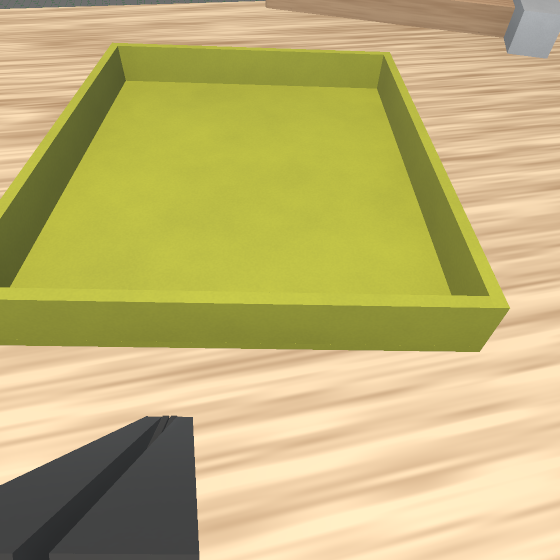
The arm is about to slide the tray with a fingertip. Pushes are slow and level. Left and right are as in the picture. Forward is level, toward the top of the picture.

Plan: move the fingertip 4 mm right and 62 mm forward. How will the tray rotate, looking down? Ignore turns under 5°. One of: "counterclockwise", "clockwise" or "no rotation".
no rotation

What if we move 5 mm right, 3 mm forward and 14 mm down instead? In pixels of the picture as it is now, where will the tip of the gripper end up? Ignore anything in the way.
(199, 435)

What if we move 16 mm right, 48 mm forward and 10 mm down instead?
(253, 290)

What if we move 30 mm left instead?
(34, 422)

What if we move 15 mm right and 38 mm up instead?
(232, 323)
